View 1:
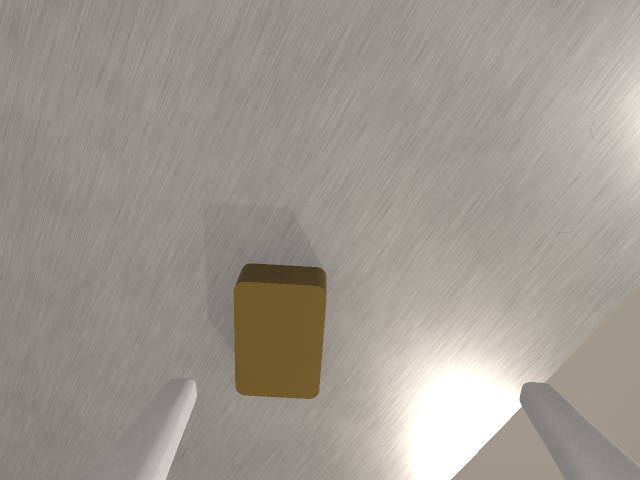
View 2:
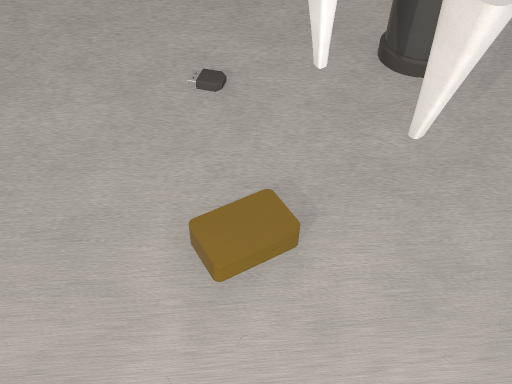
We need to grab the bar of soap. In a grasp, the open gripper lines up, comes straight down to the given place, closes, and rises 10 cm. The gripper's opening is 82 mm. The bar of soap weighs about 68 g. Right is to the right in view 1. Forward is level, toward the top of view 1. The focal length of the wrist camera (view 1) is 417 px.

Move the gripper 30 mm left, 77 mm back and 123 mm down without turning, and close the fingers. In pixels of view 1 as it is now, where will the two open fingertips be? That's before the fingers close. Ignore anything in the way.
(217, 344) and (355, 345)

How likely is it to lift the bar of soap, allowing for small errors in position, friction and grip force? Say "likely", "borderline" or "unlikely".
likely

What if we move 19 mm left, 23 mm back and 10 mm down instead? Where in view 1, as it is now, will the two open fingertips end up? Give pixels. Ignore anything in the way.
(150, 425) and (427, 428)

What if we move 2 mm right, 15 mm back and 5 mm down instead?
(213, 416) and (509, 419)
